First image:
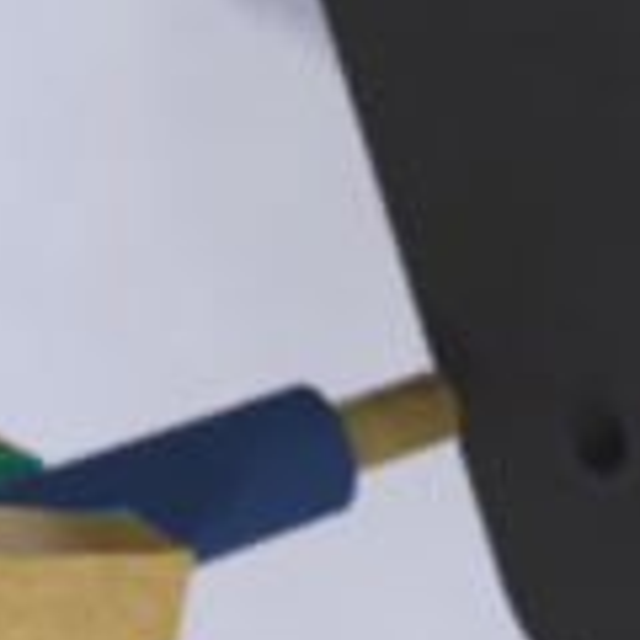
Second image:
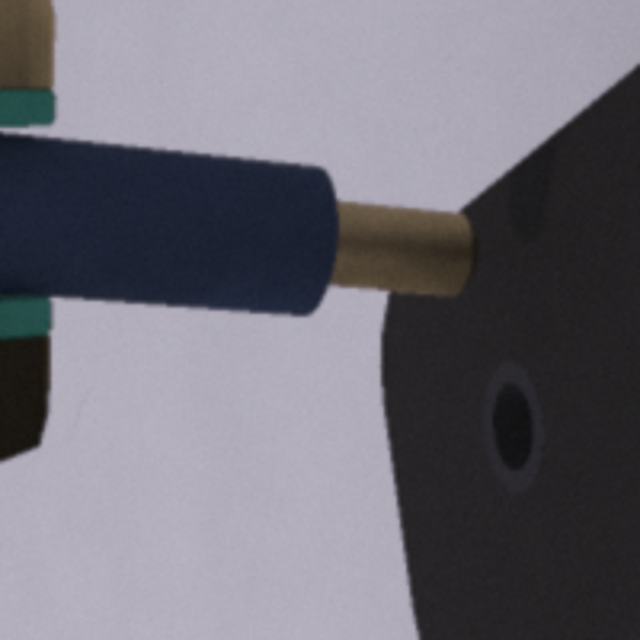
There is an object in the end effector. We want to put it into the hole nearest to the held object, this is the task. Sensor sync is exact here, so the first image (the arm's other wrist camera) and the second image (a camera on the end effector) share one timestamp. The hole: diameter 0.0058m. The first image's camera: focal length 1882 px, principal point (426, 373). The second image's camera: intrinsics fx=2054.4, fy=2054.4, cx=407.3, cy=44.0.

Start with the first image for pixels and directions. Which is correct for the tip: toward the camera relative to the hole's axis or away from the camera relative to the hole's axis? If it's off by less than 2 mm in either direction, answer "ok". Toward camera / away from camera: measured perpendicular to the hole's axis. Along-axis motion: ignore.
away
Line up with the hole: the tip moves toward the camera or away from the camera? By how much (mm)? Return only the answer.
toward, 9.4 mm
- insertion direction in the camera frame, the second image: [0.91, 0.02, 0.41]
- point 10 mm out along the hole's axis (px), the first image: (492, 485)
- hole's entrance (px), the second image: (513, 426)
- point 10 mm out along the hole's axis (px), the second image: (375, 435)
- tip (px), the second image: (465, 255)
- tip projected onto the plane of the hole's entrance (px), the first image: (485, 386)
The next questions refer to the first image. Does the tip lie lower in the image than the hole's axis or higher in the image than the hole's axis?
higher
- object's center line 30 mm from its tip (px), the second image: (15, 213)
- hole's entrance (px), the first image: (596, 437)
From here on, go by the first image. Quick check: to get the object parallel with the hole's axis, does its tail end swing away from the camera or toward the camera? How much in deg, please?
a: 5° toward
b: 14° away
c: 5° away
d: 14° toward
a
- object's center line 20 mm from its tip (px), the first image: (207, 488)
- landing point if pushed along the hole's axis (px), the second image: (518, 254)
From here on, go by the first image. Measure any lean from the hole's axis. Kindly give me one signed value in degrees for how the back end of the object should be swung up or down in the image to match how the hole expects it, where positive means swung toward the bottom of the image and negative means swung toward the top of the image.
+3°
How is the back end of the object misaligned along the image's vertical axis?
Tilted up
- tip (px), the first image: (446, 402)
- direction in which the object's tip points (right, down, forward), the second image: [0.91, 0.12, 0.39]
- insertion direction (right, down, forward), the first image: [0.75, -0.30, 0.59]
